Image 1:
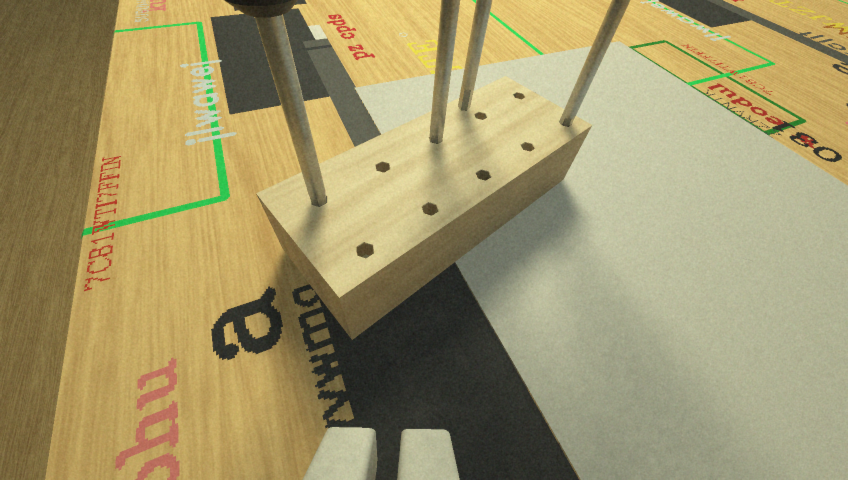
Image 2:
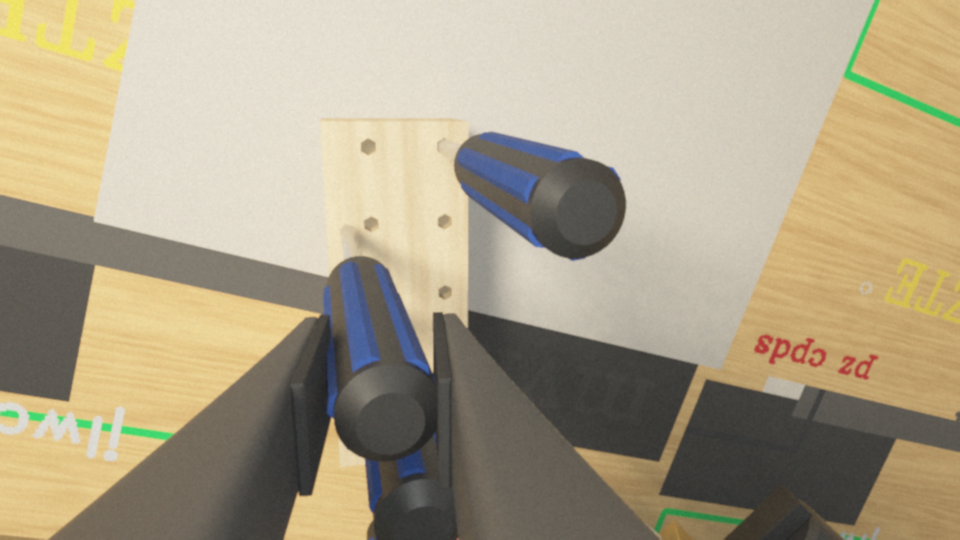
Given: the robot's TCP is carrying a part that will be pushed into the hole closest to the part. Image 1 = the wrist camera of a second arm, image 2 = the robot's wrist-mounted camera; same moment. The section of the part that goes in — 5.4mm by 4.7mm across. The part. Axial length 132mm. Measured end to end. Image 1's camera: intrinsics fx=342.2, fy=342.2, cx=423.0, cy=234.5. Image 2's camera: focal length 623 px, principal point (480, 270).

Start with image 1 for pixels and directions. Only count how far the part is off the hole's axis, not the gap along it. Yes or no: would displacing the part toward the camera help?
Yes
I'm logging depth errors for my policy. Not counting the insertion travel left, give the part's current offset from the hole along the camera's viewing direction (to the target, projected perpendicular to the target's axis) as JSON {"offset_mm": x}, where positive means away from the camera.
{"offset_mm": 3.4}
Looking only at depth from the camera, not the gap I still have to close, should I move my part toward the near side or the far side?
Toward the near side.
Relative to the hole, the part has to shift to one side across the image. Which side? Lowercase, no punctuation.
right
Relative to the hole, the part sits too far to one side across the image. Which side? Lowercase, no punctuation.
left
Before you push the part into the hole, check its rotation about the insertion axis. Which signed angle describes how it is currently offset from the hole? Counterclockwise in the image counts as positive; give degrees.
+14°
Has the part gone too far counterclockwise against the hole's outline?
Yes
